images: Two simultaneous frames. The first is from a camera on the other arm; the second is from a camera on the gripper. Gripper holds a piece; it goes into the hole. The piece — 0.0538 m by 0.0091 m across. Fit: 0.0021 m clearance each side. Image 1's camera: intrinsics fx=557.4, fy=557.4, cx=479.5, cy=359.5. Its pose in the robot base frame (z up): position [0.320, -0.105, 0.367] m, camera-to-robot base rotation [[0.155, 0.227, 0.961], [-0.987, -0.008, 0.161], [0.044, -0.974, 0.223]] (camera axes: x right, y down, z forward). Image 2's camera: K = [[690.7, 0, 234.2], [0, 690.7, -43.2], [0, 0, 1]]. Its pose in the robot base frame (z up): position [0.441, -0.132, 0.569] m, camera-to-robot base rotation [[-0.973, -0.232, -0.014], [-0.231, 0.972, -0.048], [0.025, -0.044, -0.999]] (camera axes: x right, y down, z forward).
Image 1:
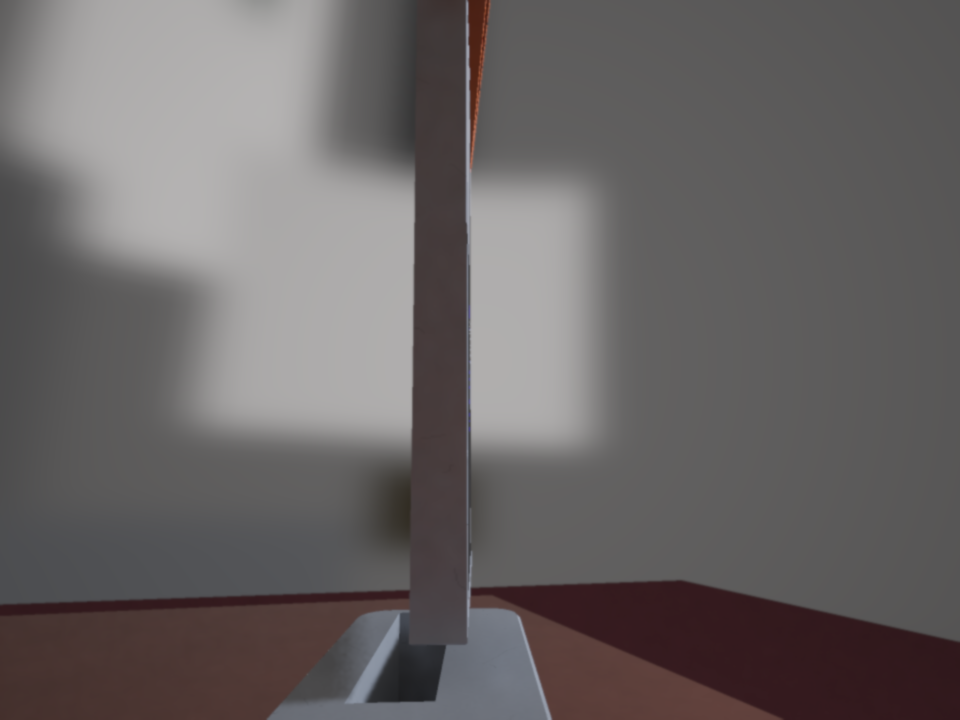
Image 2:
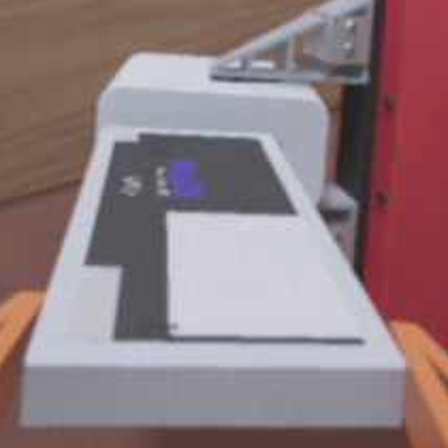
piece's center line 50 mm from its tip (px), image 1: (448, 353)

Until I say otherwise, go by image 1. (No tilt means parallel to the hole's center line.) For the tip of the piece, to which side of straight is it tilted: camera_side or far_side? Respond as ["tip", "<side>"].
["tip", "far_side"]

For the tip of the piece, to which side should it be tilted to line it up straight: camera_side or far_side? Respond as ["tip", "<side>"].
["tip", "camera_side"]

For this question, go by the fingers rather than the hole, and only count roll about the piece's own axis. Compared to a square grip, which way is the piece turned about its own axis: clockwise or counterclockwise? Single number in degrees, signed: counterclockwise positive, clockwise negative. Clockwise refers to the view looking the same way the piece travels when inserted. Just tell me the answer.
0
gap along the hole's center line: 8.3 mm
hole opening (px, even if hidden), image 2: (193, 157)
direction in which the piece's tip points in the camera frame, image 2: [-0.10, -0.01, 0.99]
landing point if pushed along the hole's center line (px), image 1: (447, 641)
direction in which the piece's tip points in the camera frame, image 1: [0.00, 0.99, -0.14]
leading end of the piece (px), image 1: (447, 597)

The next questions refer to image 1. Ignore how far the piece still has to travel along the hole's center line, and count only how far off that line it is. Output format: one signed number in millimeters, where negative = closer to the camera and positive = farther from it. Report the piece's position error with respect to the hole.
1.8

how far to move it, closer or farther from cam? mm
closer, 1.8 mm

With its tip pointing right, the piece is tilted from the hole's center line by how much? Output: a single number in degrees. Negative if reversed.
0

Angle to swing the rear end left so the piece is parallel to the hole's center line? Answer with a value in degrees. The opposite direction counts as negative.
0
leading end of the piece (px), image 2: (186, 144)

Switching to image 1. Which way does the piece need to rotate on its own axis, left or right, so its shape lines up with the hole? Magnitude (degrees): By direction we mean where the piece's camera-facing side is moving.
0 degrees
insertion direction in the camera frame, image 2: [-0.03, -0.02, 1.00]
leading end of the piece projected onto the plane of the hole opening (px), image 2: (187, 137)
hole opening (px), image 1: (412, 645)
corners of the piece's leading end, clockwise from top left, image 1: (435, 567), (471, 566), (467, 645), (409, 646)
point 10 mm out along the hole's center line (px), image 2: (192, 167)
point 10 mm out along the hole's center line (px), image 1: (413, 591)

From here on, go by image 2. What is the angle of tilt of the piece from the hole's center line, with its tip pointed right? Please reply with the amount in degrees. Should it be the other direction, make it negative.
-4

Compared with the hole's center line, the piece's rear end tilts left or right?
right
